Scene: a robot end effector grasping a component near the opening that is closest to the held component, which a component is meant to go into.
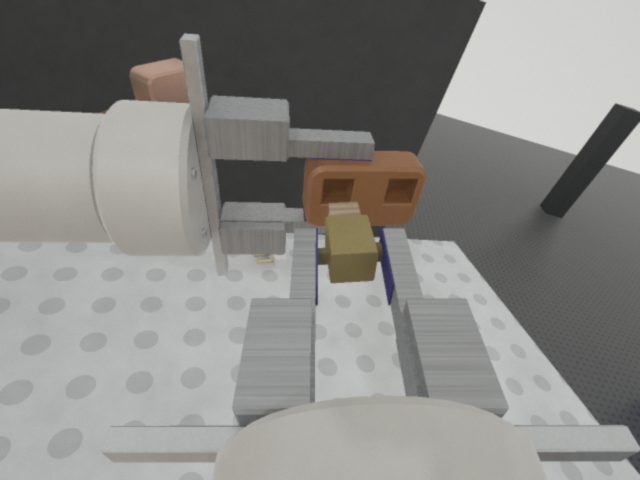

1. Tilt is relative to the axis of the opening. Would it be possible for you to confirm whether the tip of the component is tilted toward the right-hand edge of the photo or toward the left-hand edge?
It is tilted toward the right-hand edge.
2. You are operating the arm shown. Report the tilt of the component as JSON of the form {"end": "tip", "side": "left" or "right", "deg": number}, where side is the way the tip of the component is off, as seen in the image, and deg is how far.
{"end": "tip", "side": "right", "deg": 3}
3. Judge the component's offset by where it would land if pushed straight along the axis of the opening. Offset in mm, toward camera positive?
-1.5 mm
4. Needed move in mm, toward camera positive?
1.5 mm
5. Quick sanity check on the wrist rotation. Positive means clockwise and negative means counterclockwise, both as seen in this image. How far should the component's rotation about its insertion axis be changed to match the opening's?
5°
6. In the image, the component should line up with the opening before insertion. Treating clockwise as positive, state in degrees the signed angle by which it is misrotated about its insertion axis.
-5°
